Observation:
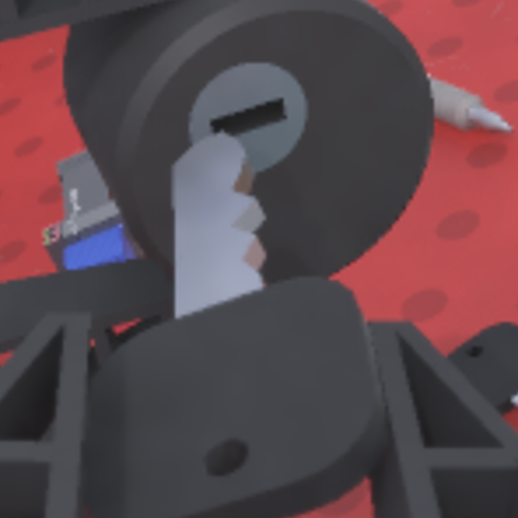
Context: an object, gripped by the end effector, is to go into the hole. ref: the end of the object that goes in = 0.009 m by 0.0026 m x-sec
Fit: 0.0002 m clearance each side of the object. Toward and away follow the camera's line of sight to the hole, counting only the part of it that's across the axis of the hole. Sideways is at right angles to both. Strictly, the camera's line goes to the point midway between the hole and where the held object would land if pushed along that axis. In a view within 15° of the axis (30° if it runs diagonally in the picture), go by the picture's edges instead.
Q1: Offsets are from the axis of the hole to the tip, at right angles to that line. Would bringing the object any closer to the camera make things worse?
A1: Yes
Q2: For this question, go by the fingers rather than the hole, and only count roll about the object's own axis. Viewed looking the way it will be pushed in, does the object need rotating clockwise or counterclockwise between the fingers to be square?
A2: clockwise
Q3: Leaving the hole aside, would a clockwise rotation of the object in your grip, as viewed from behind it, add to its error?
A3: No
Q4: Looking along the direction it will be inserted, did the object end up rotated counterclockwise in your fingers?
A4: Yes
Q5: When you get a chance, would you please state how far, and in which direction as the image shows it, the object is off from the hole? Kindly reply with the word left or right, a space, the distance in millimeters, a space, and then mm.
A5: left 4.8 mm
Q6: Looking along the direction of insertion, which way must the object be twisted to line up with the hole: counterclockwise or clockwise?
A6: clockwise
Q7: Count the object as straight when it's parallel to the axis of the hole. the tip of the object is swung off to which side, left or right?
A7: right
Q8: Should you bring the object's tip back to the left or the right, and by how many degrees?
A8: The left, 15.3°
